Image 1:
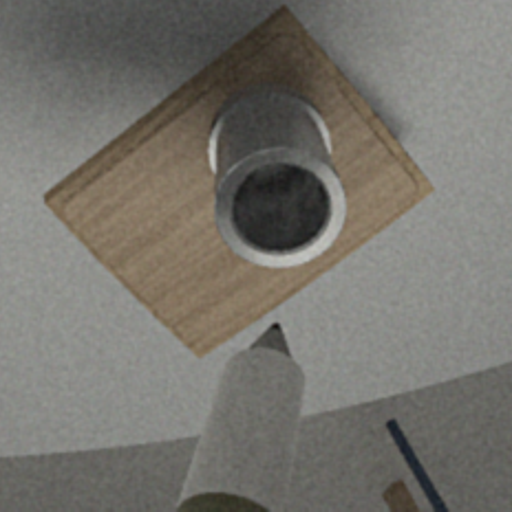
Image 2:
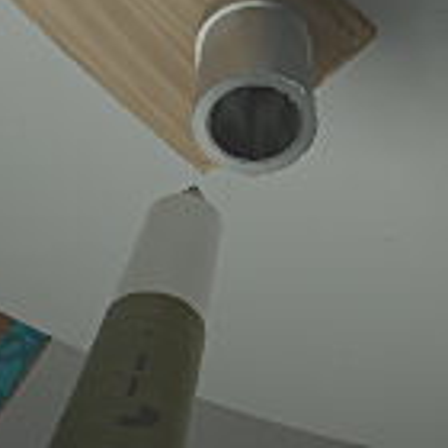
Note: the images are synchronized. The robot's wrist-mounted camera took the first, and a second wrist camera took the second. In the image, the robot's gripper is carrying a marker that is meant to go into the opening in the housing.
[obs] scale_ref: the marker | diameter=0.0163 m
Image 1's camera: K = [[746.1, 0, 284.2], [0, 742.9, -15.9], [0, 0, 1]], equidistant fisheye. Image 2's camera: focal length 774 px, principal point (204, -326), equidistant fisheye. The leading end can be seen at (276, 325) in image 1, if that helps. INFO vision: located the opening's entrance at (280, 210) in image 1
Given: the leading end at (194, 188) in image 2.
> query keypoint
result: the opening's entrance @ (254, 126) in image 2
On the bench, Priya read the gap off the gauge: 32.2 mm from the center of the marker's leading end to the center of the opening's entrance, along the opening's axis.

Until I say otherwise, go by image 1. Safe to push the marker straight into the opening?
No. Swing the marker's tail end 11.2° right, pivoting on its leading end. Shift the marker 5.0 mm right and 12.9 mm towards the camera. Then push it straight in.
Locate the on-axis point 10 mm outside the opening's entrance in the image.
(283, 227)
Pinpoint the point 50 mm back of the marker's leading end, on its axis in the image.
(237, 487)
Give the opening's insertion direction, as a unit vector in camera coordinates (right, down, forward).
[-0.08, -0.11, 0.99]
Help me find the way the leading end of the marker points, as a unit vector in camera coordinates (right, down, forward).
[0.12, -0.14, 0.98]
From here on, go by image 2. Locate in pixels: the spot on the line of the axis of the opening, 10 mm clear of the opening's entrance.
(254, 145)
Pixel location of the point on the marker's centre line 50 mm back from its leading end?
(162, 302)
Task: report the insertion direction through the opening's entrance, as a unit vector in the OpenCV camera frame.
[0.05, 0.03, 1.00]
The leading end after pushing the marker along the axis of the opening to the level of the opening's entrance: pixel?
(202, 119)
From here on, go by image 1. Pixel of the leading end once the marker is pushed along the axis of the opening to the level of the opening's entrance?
(268, 258)
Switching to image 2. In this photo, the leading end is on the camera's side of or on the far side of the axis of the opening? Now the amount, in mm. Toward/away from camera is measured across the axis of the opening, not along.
camera's side, 1.4 mm
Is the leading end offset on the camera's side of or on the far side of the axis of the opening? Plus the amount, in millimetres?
camera's side, 1.4 mm
